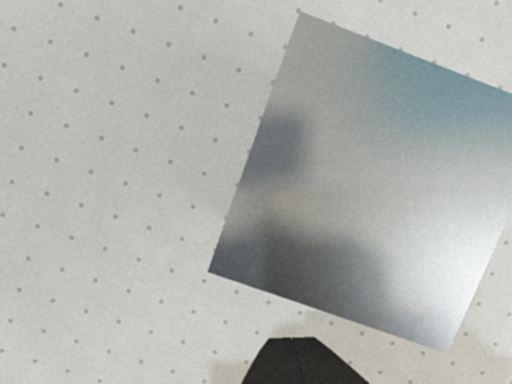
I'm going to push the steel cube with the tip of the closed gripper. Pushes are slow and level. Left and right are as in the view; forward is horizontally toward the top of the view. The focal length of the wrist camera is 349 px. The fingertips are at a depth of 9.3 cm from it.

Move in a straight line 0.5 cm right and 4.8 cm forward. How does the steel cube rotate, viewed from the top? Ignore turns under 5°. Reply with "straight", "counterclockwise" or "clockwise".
clockwise

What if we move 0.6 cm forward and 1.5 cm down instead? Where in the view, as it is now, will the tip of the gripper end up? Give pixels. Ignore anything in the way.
(285, 315)

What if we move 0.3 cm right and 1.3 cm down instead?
(297, 337)

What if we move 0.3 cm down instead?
(288, 357)
